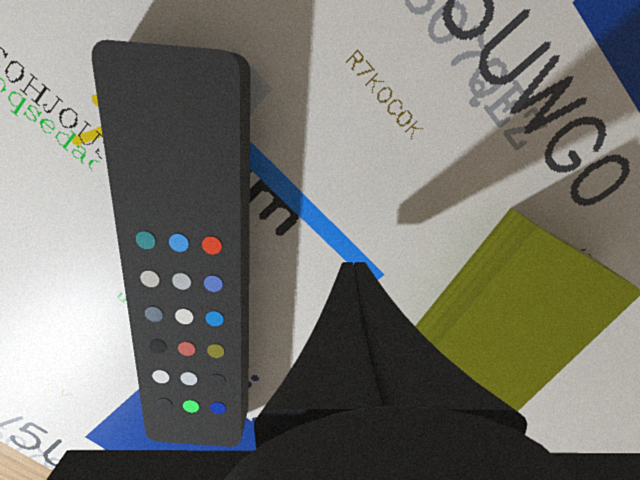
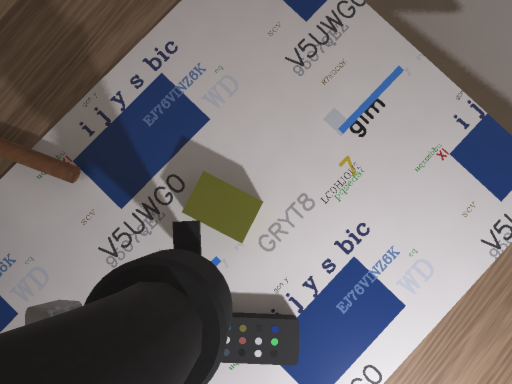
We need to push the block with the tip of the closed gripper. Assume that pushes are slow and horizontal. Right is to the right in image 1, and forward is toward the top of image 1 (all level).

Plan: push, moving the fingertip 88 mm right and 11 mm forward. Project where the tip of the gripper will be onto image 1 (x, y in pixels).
(597, 245)

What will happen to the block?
It slides, and turns clockwise by about 35° (seen from above).
